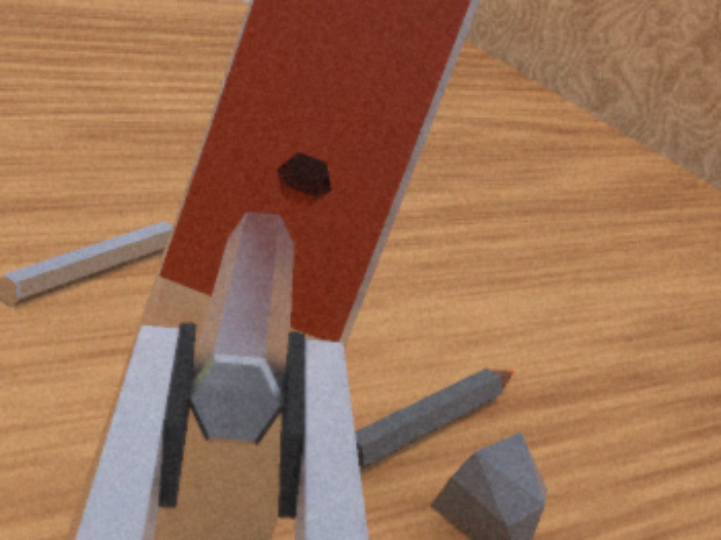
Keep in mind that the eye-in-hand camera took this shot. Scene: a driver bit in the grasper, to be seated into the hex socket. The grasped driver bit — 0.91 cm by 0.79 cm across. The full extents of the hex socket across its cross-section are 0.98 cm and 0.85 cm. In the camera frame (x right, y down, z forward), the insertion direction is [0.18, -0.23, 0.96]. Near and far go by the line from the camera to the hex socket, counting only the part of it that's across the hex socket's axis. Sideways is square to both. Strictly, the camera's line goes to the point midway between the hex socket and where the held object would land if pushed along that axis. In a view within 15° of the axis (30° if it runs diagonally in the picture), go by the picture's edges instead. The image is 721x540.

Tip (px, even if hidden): (261, 241)
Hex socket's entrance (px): (304, 179)
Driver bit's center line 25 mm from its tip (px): (254, 279)
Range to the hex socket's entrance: 25.7 cm
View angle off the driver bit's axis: 11 deg
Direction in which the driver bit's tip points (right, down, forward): [0.04, -0.06, 1.00]
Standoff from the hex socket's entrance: 45.2 mm
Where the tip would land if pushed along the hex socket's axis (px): (308, 143)
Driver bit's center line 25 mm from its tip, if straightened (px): (225, 314)

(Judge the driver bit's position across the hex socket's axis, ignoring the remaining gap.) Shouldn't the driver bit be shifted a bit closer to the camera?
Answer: No

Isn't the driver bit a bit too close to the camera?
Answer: Yes

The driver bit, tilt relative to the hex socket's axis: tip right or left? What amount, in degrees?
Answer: Left, 3 deg

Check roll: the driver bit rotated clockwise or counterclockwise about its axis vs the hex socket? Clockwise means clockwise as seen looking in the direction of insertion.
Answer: Counterclockwise

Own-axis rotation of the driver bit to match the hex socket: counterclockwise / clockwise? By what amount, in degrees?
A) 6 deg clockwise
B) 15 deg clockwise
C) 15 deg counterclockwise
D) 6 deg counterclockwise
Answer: B

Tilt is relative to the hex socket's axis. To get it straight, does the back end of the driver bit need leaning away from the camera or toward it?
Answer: Away from the camera

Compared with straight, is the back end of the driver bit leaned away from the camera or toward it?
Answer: Toward the camera
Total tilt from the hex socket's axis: 13 deg
